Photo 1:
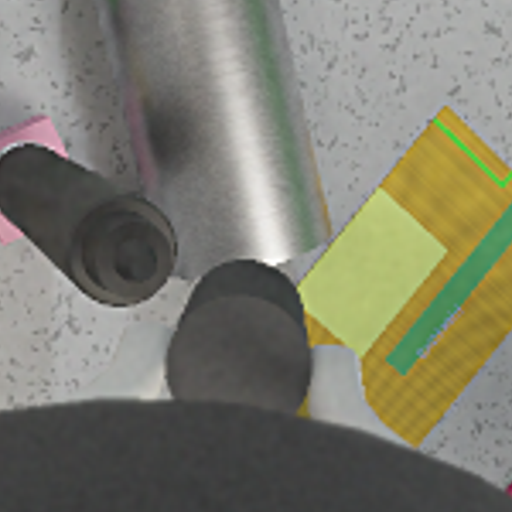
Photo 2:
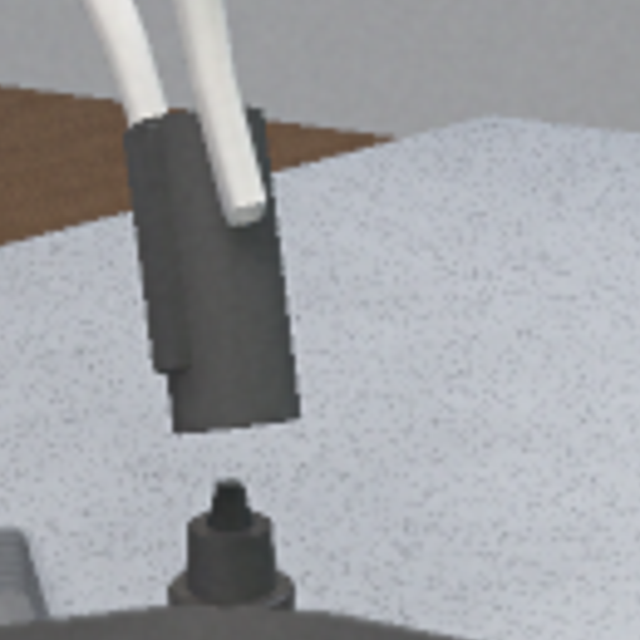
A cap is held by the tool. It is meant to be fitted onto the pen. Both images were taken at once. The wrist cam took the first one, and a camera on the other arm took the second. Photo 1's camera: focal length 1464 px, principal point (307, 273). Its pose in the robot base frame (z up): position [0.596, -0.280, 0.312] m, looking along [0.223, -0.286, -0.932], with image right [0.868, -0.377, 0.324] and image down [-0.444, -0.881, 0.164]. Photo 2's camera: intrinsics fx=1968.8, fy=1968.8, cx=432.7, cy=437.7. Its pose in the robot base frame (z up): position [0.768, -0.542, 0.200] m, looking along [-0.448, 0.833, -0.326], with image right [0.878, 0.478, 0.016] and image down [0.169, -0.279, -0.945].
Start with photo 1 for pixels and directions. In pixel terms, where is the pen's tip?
(143, 267)

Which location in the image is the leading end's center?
(245, 317)

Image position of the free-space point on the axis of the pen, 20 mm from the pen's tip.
(176, 291)

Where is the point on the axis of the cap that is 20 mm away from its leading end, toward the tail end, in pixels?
(242, 340)

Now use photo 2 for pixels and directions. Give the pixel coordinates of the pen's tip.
(229, 483)

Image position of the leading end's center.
(238, 426)

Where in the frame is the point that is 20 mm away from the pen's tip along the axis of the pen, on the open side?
(226, 344)

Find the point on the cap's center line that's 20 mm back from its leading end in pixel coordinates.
(218, 272)

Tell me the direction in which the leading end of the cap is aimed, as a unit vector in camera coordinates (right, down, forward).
[0.12, 0.99, 0.05]

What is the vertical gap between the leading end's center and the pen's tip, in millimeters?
12.7 mm

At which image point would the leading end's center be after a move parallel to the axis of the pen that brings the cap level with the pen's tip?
(239, 517)

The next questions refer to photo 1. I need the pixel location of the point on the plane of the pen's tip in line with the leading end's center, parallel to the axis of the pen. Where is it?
(221, 301)

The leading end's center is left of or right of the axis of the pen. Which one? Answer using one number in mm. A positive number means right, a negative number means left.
+11.6

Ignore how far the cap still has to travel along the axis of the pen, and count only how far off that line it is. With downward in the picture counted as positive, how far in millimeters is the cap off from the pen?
+5.8 mm

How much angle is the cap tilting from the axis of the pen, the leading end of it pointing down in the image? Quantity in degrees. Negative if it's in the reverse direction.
+4

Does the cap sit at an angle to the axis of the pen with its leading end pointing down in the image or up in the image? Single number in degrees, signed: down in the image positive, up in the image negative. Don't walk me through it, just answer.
+4

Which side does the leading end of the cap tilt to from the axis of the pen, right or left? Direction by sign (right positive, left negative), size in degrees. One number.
+17

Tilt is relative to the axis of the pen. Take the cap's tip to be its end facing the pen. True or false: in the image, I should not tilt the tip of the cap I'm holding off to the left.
False

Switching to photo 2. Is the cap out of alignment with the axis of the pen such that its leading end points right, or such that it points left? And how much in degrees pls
right, 6°
